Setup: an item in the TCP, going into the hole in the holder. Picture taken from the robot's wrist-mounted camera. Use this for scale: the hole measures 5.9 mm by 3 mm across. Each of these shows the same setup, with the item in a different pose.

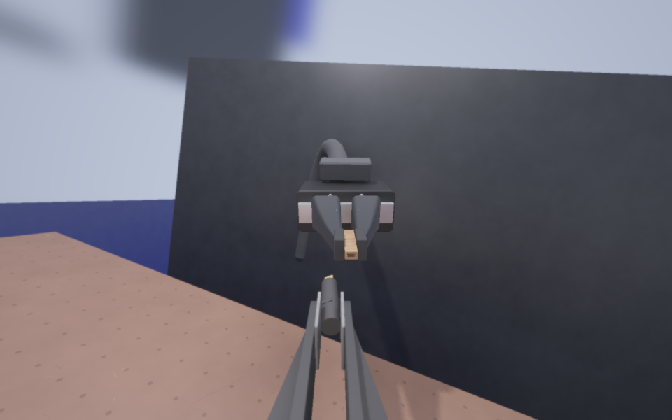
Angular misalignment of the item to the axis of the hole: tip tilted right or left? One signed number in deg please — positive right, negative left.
-3
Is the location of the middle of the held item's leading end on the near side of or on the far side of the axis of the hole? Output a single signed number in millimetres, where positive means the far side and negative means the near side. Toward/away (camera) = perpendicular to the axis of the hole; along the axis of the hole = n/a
-1.2
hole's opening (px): (351, 255)
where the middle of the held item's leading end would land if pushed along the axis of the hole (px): (330, 254)
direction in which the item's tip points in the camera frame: [-0.05, -0.23, 0.97]
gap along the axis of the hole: 29.4 mm

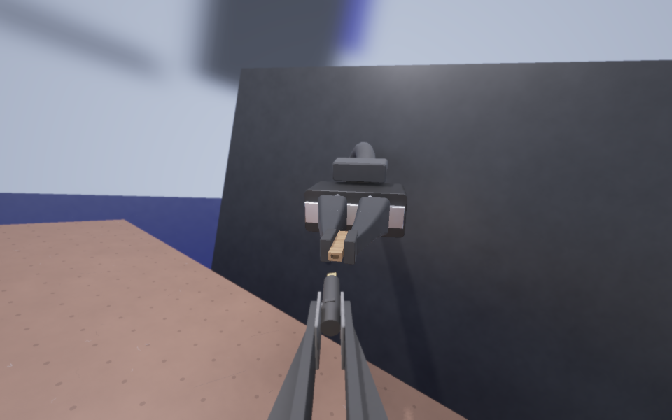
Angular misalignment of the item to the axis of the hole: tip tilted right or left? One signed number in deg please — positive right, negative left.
-11
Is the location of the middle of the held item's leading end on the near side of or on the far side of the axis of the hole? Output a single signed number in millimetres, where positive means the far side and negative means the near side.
1.2
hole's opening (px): (334, 257)
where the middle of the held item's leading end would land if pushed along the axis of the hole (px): (337, 260)
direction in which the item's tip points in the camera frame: [0.00, -0.30, 0.96]
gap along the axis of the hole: 19.1 mm

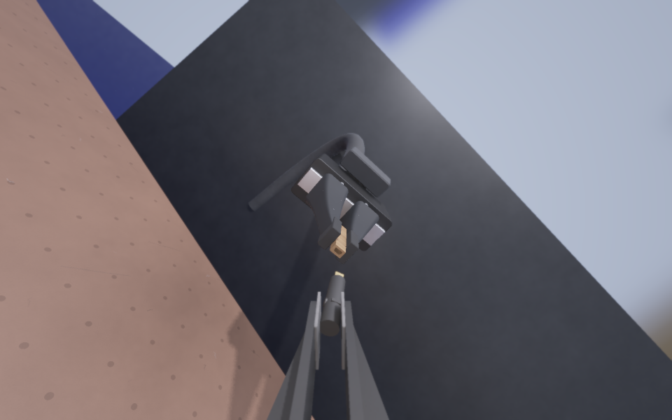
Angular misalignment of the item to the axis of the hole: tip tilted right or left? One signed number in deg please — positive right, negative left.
3
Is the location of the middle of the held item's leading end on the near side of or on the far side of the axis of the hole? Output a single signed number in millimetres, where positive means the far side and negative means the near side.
3.8
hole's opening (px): (337, 251)
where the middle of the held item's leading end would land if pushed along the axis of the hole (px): (340, 256)
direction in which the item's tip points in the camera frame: [0.11, -0.31, 0.95]
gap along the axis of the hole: 21.8 mm

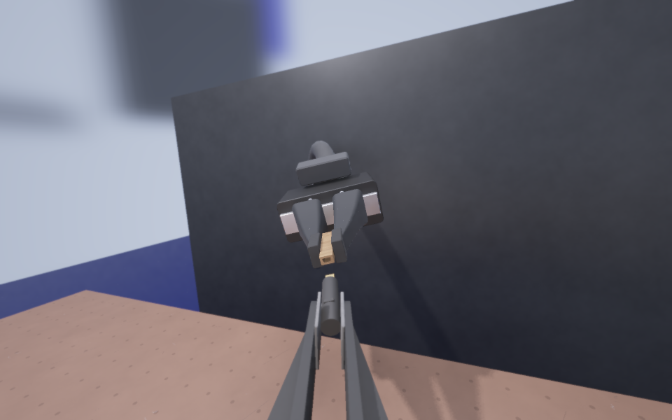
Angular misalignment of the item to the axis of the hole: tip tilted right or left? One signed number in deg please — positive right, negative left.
-2
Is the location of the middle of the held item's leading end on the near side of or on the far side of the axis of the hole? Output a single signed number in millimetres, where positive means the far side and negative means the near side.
0.7
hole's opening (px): (326, 259)
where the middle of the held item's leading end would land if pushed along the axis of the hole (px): (330, 261)
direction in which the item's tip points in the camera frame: [-0.03, -0.26, 0.96]
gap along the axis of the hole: 18.5 mm

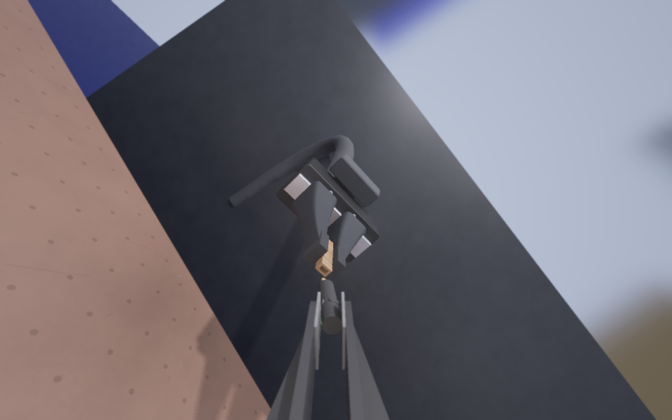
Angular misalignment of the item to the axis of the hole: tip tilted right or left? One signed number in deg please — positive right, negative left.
-7
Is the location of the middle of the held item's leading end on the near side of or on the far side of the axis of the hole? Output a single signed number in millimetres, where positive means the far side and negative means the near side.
1.2
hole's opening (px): (323, 269)
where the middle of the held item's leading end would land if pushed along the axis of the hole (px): (325, 271)
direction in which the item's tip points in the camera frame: [-0.12, -0.18, 0.98]
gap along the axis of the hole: 9.7 mm
